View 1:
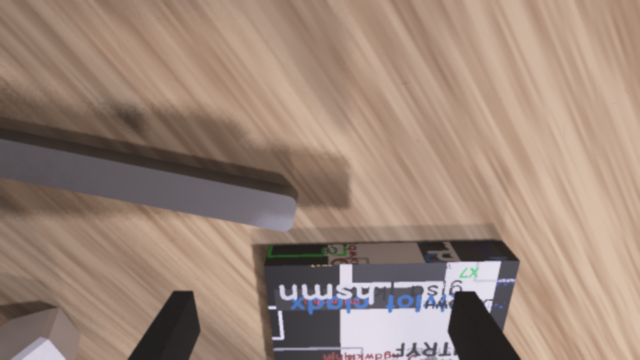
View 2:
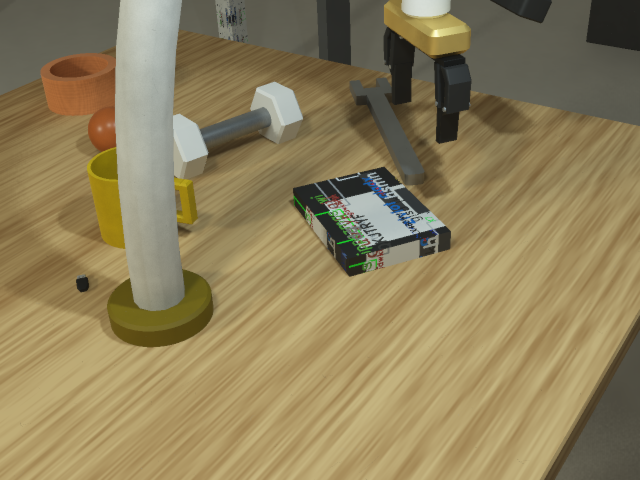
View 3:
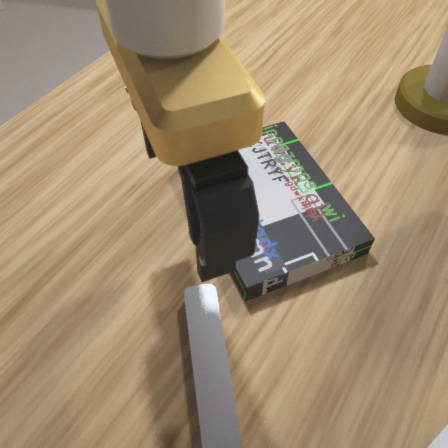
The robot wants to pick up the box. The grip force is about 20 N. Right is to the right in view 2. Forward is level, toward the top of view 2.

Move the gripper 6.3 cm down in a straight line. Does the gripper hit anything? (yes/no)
no
